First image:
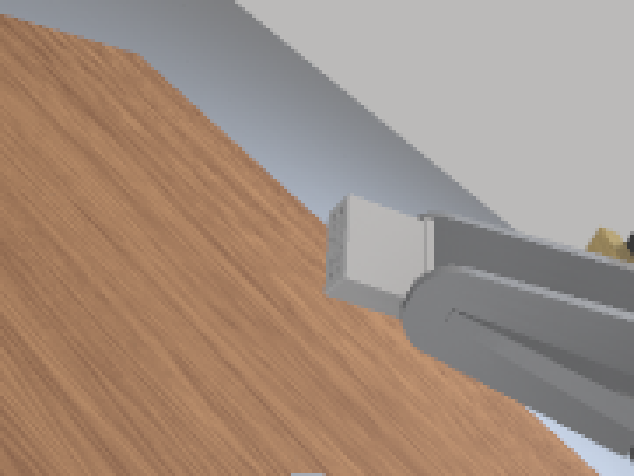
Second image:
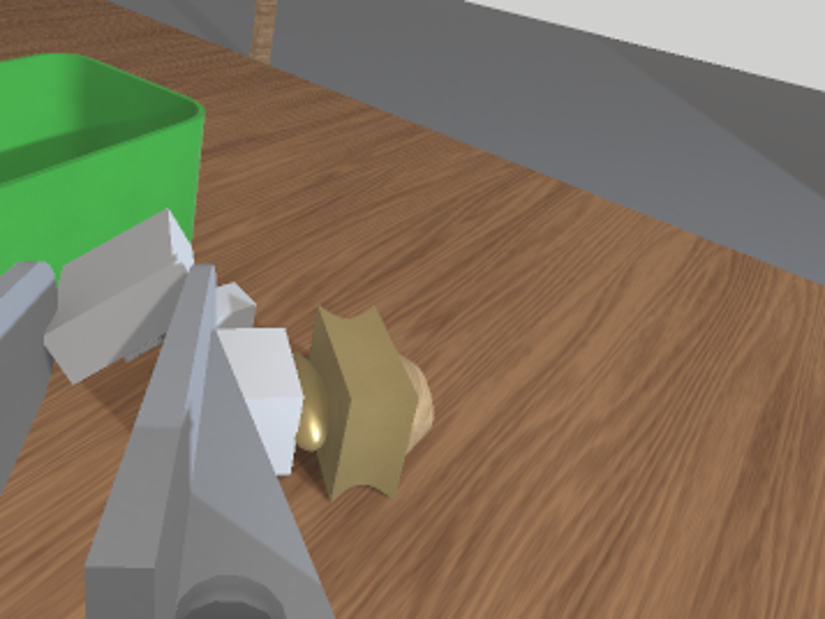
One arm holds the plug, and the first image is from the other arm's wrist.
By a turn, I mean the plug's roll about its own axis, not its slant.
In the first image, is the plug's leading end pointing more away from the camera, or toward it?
Toward
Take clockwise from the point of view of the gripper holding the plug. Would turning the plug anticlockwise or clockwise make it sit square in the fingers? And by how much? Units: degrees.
Clockwise, 28.1°
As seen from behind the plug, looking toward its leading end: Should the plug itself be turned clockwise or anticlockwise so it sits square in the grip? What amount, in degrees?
Clockwise, 28.1°
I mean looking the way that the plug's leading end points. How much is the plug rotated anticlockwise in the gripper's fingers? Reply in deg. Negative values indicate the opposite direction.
28.1
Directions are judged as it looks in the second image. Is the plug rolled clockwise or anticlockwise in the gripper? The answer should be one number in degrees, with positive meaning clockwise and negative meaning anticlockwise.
-28.1
